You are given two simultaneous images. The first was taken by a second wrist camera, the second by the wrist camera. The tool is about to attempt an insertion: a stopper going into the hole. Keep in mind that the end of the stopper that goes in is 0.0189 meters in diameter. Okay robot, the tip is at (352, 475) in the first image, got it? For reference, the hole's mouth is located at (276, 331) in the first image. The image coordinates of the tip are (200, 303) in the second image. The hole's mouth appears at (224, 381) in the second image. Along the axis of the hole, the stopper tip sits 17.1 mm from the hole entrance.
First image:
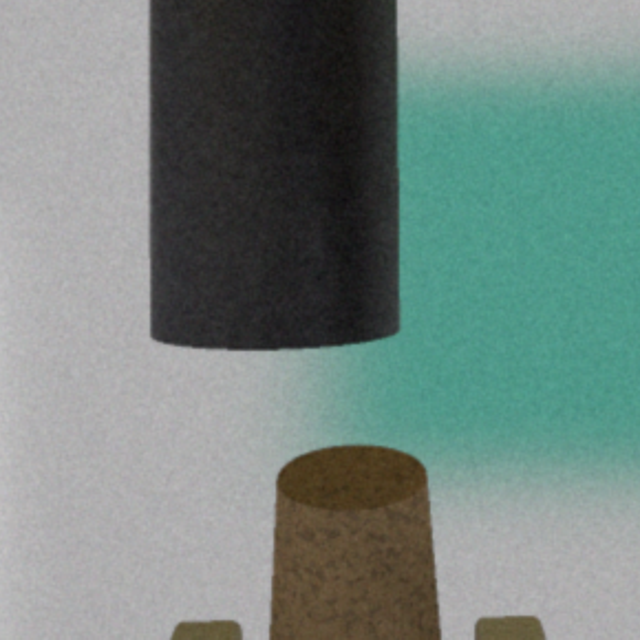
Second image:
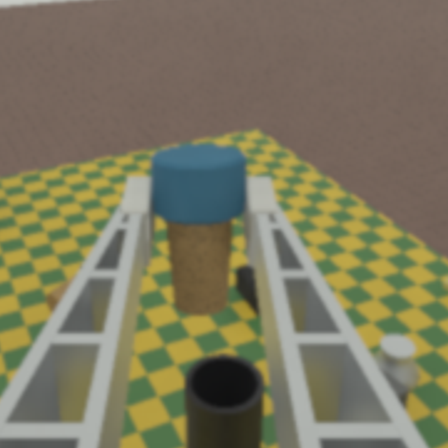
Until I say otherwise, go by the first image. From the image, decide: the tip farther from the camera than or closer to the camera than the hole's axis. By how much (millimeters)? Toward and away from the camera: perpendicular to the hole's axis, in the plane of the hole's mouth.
farther, 14 mm
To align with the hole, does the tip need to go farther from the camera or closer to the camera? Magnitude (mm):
closer, 14 mm
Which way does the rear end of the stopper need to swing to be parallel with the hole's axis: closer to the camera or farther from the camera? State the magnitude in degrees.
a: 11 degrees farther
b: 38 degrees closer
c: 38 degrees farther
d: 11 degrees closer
d
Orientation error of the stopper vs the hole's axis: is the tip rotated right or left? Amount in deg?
left, 1 degree
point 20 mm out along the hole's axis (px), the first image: (277, 547)
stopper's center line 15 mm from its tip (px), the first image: (355, 609)
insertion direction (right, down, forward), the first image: [-0.01, -1.00, 0.03]
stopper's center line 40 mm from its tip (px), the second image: (198, 172)
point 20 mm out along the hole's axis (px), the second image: (225, 327)
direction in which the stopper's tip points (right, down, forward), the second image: [0.02, 0.96, 0.26]
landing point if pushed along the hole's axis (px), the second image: (201, 347)
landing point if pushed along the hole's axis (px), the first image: (351, 310)
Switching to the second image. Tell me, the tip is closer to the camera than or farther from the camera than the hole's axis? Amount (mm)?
farther, 14 mm
